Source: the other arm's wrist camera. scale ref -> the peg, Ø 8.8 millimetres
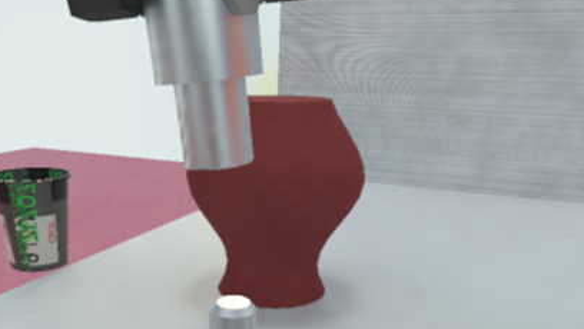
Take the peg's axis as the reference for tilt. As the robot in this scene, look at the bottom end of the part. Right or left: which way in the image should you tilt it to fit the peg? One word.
left
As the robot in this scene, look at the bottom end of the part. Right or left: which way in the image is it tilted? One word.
right
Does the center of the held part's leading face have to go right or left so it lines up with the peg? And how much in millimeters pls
right, 2.8 mm
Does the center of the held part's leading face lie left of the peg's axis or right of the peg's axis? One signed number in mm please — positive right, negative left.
-2.8
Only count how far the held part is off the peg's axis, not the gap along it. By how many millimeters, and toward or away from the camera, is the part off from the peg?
12.2 mm away from the camera.
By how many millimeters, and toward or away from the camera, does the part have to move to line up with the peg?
12.2 mm toward the camera.
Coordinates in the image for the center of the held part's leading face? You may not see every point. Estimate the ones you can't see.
x=219, y=163
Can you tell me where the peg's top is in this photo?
x=233, y=302
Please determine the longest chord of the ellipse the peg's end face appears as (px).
33 px
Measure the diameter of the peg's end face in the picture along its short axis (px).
12 px
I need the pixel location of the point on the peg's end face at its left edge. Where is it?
x=216, y=302
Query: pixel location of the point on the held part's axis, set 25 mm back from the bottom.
x=202, y=20
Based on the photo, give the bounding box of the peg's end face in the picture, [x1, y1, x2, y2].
[216, 295, 249, 308]
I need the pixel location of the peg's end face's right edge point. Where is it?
x=249, y=302
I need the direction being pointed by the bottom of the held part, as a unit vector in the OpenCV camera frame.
[0.10, 0.93, 0.36]
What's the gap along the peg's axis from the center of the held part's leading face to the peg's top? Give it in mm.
23.5 mm
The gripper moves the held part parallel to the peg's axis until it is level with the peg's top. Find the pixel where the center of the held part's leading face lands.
x=219, y=279
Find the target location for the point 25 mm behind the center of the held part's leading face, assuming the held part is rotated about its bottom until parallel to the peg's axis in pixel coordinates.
x=218, y=19
